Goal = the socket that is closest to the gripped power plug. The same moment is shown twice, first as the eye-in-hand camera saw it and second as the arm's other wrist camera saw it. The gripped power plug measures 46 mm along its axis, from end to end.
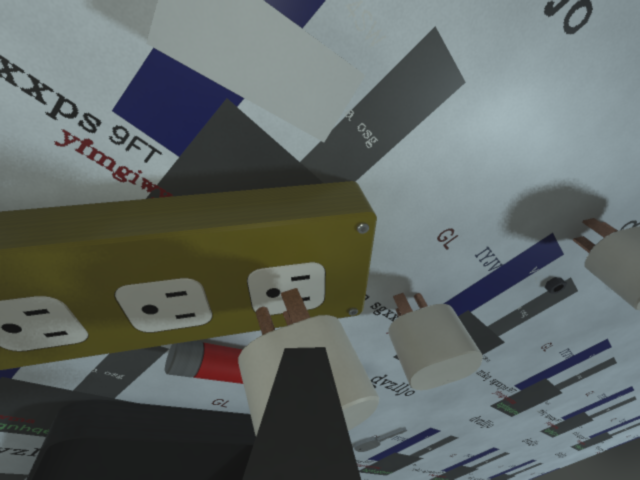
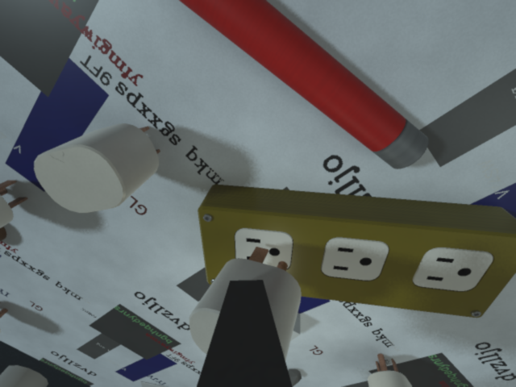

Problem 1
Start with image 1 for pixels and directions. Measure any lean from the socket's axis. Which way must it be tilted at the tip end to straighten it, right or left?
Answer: right
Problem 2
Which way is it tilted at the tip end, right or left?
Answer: left
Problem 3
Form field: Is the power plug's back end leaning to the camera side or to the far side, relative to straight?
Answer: The back end leans 5.6° to the far side.
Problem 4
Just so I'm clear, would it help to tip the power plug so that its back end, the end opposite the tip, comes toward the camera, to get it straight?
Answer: Yes
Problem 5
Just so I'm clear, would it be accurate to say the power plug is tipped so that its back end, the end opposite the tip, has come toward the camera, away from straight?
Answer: No
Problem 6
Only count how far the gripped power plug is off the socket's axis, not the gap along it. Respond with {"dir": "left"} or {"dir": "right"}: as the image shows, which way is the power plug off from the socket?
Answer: {"dir": "left"}
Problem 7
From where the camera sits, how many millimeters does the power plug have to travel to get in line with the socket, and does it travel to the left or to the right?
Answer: 5 mm, to the right
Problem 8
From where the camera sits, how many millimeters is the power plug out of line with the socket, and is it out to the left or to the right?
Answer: 5 mm, to the left
